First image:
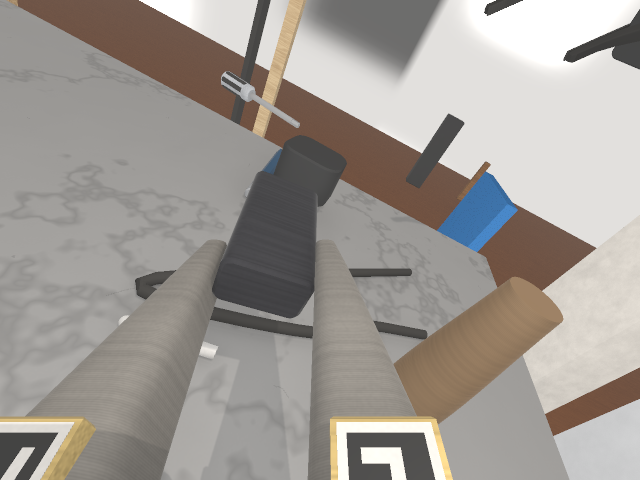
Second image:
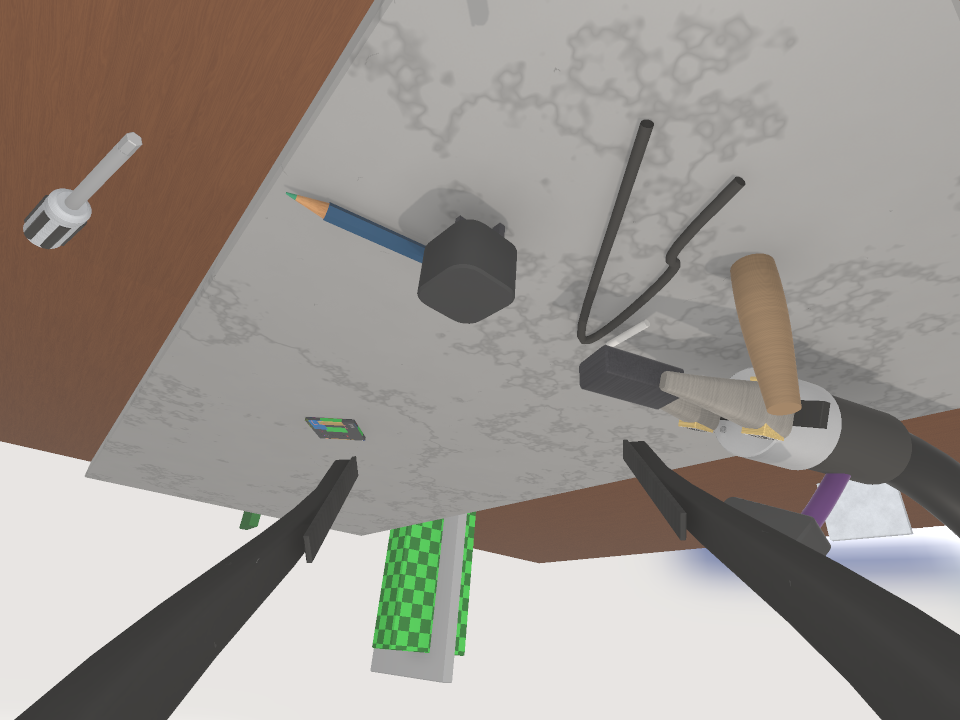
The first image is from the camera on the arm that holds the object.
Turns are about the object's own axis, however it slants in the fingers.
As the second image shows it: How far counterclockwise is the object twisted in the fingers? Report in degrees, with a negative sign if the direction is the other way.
24
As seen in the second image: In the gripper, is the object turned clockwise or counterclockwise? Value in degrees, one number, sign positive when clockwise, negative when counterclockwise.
-24
